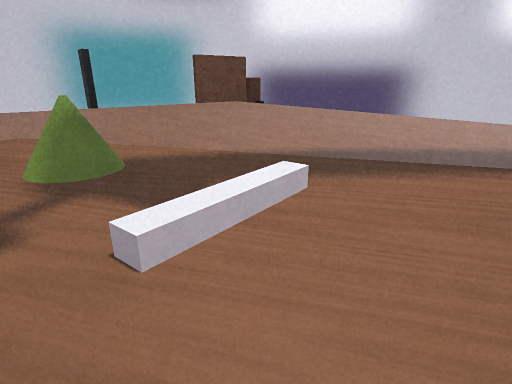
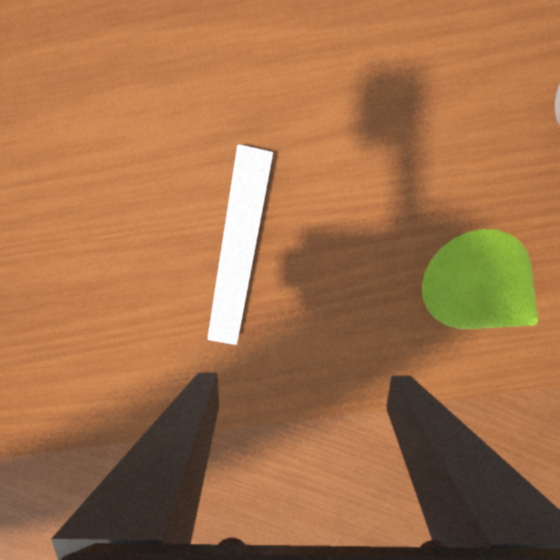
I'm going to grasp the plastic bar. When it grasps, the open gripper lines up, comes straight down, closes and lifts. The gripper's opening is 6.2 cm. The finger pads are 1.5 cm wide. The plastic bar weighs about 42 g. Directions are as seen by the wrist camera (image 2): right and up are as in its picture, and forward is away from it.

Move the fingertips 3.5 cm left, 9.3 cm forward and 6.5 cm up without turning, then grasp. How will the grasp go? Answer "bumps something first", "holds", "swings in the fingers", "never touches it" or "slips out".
never touches it

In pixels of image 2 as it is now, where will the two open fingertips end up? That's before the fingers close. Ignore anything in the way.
(189, 239) and (287, 241)

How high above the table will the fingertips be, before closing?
2.3 cm

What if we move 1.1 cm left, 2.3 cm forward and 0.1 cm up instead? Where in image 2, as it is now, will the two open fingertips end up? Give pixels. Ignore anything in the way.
(201, 369) and (345, 371)

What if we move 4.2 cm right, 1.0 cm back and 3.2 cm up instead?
(337, 303) and (522, 306)
